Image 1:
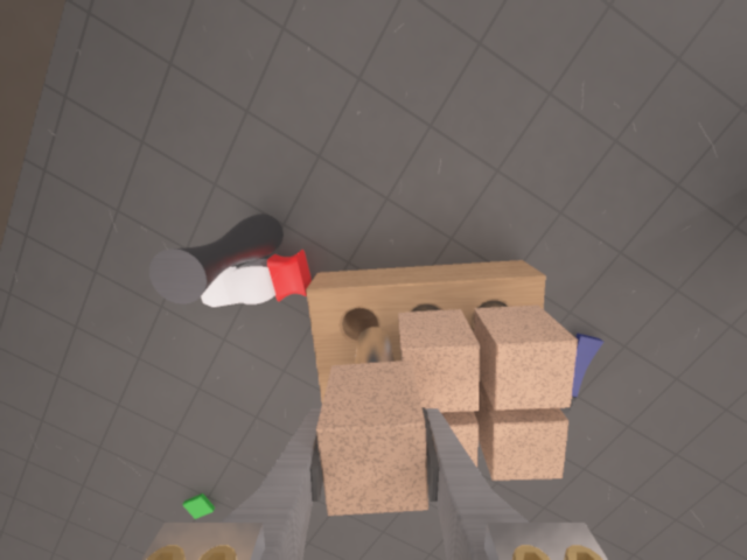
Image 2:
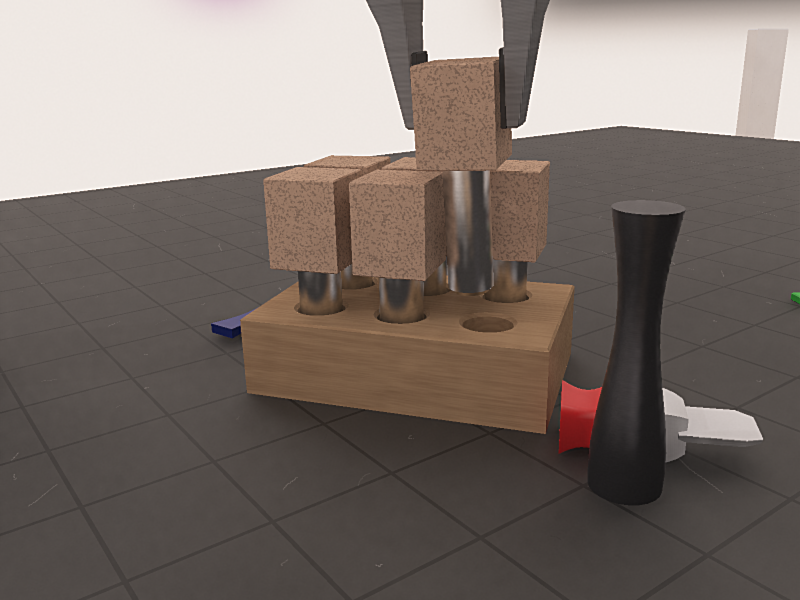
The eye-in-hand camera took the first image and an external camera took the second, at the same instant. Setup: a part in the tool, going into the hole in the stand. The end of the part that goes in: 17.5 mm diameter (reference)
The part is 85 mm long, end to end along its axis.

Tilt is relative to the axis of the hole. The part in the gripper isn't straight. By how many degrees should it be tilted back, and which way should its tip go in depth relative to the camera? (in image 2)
2°, tip toward the camera
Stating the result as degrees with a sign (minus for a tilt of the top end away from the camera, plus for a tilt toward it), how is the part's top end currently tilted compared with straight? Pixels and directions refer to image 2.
+2°
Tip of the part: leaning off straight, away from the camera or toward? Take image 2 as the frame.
Away
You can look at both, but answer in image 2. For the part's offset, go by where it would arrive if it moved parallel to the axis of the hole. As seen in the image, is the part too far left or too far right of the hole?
Too far left
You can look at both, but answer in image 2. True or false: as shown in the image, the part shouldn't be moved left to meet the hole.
True
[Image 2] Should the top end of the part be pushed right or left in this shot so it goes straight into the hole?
Right.
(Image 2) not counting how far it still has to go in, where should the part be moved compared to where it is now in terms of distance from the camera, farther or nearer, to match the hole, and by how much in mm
nearer, 5.8 mm
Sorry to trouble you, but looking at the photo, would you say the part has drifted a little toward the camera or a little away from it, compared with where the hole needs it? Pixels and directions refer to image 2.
away
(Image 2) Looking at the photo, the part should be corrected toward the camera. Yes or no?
Yes
